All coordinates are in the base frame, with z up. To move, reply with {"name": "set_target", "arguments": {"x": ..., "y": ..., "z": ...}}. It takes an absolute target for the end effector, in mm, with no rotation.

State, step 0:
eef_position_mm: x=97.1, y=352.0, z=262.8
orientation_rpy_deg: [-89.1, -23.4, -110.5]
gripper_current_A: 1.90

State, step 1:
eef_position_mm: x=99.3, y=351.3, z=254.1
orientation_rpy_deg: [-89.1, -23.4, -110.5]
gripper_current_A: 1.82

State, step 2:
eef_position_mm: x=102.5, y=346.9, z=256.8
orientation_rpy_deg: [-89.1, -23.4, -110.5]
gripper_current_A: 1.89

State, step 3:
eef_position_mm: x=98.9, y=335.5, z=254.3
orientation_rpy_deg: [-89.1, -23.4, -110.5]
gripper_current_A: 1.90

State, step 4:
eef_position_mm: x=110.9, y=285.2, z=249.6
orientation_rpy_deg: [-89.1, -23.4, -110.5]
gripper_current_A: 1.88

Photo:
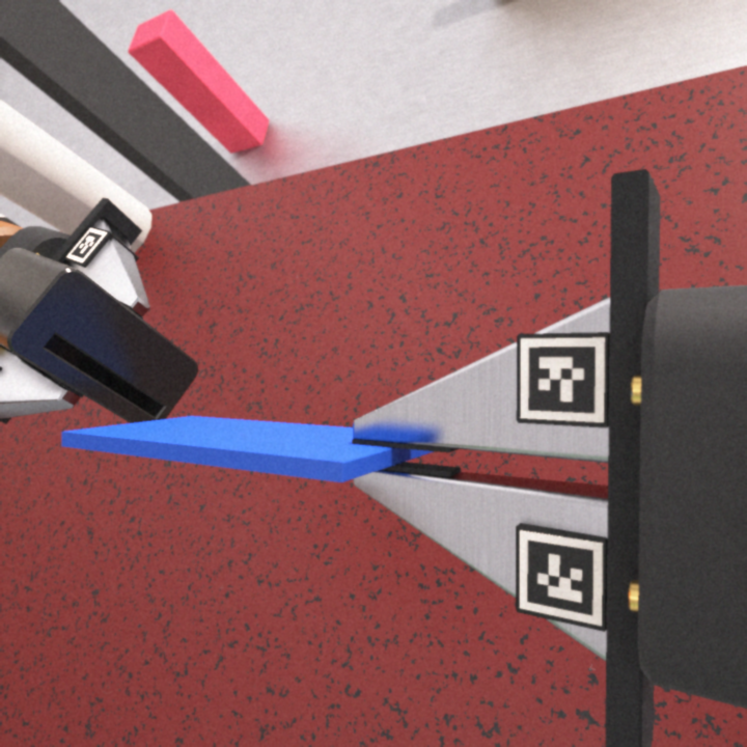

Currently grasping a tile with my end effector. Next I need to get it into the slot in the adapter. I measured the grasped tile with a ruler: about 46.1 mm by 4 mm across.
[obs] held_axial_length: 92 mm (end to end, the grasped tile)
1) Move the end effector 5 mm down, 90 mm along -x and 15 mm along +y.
{"name": "set_target", "arguments": {"x": 20.9, "y": 300.2, "z": 244.6}}
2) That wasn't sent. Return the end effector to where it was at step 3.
{"name": "set_target", "arguments": {"x": 98.9, "y": 335.5, "z": 254.3}}
